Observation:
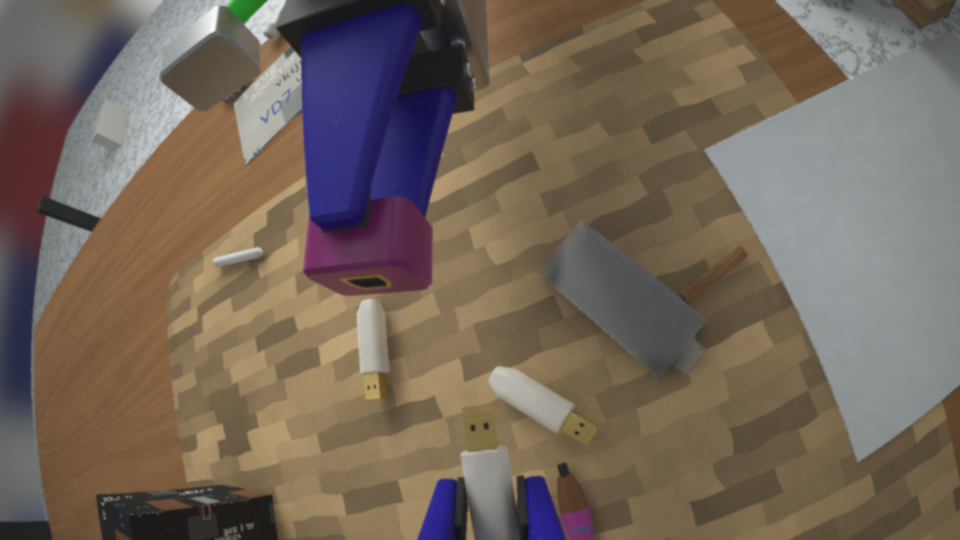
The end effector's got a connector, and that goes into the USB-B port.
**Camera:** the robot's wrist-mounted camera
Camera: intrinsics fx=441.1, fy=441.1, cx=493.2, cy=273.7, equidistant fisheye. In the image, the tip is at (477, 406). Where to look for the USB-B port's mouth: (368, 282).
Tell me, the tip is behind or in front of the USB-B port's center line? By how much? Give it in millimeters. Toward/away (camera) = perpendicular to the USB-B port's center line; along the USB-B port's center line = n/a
Behind, 19 mm
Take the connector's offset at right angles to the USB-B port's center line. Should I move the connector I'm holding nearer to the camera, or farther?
I should move it nearer.
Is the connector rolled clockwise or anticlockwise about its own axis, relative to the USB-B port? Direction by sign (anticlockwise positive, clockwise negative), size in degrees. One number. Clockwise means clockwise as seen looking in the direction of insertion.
-10
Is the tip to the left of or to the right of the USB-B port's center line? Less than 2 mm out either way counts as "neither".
Right
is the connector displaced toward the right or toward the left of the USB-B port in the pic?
toward the right
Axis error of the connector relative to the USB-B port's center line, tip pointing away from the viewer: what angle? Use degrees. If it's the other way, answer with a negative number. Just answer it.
2
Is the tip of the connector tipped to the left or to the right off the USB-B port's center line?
Left
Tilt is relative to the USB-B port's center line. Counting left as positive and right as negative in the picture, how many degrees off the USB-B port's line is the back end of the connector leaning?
-6°
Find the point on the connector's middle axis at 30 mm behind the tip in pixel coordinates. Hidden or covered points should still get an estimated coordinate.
(493, 512)
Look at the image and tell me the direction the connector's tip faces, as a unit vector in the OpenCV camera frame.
[-0.15, -0.94, 0.31]
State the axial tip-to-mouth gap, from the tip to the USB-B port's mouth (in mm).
29 mm
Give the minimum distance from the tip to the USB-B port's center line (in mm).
33 mm
